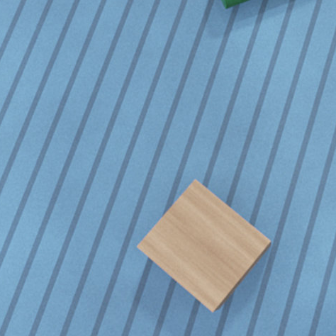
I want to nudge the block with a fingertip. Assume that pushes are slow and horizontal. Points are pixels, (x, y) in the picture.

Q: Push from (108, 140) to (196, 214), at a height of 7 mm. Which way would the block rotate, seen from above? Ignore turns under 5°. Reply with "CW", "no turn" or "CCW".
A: CW
